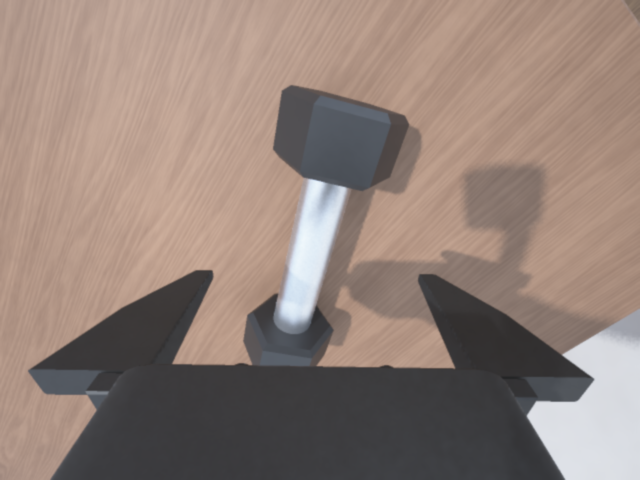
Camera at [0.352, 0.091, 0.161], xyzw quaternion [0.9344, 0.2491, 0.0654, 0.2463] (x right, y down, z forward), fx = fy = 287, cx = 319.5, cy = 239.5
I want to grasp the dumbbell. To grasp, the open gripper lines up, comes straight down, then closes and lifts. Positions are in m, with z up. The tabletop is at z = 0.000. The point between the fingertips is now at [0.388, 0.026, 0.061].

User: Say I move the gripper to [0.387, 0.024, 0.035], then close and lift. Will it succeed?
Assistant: No.

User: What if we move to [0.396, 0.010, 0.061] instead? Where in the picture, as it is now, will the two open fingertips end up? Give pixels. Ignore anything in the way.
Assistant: [218, 305] and [409, 308]

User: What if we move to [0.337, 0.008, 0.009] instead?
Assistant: [146, 206] and [301, 209]
